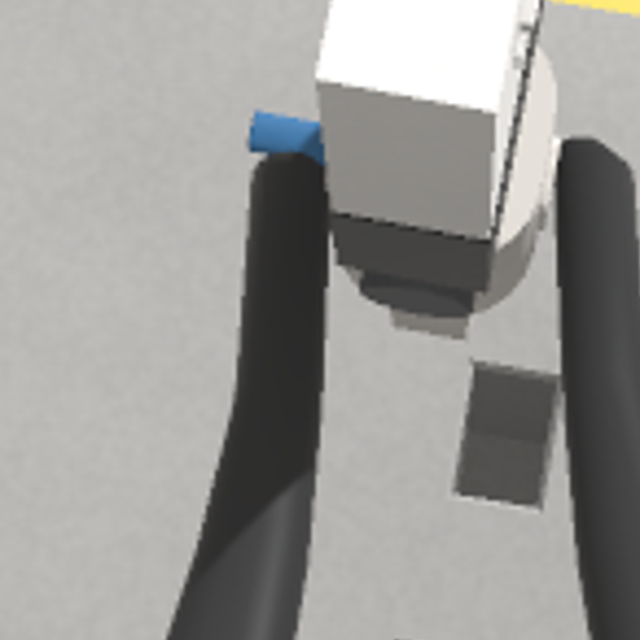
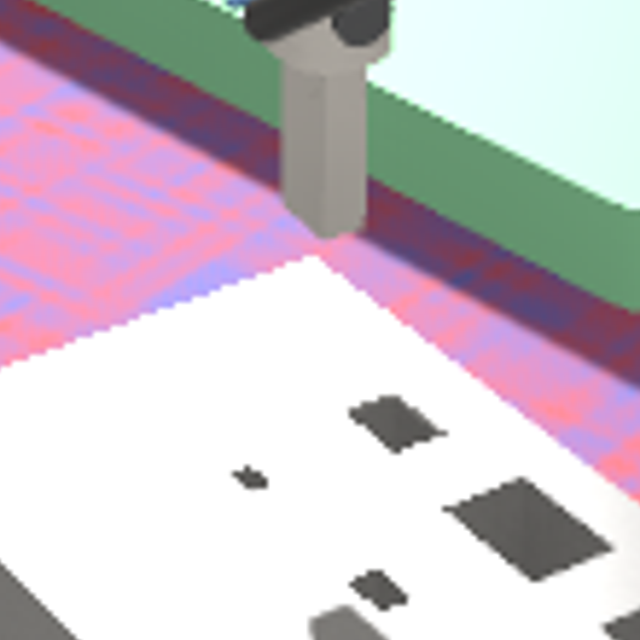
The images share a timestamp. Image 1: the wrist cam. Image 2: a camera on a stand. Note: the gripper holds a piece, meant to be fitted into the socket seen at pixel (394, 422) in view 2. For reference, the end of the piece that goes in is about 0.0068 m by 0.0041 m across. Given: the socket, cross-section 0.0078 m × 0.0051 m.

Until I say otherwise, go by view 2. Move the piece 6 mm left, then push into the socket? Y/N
No. That move goes the wrong way. Tilt the piece's top 2° farther from the camera, pivoting on its tip. Move the piece 6 mm right. Then slide it straight in.
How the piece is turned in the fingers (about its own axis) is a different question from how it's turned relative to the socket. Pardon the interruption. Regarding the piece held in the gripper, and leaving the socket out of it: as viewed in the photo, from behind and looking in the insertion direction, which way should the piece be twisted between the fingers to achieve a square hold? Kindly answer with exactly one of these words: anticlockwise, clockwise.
anticlockwise
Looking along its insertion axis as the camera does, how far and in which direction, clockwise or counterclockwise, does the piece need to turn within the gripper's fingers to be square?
It needs to turn 11° counterclockwise in the fingers.
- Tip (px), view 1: (441,275)
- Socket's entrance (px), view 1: (505,436)
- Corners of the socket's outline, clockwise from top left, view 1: (473,366), (557,380), (536,507), (451,492)
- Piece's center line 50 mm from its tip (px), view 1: (441,7)
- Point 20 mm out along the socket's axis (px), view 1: (515,355)
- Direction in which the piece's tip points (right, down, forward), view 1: [0.00, 0.30, 0.95]
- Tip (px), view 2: (323,217)
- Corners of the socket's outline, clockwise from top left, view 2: (346,411), (393,393), (443,433), (396,452)
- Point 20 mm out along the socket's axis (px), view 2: (391,226)
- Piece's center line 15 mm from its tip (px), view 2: (323,67)
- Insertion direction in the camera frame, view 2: [0.03, 0.91, 0.42]
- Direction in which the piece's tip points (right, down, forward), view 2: [0.00, 0.89, 0.46]
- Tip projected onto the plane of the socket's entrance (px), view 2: (328,421)
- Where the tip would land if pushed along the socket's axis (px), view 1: (438,365)
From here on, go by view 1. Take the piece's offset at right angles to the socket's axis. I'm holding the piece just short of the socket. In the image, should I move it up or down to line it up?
down
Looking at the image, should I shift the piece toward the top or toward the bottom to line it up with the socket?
Shift it toward the bottom of the image.
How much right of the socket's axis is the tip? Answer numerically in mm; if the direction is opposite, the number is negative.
-4
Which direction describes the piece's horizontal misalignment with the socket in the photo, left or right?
Left
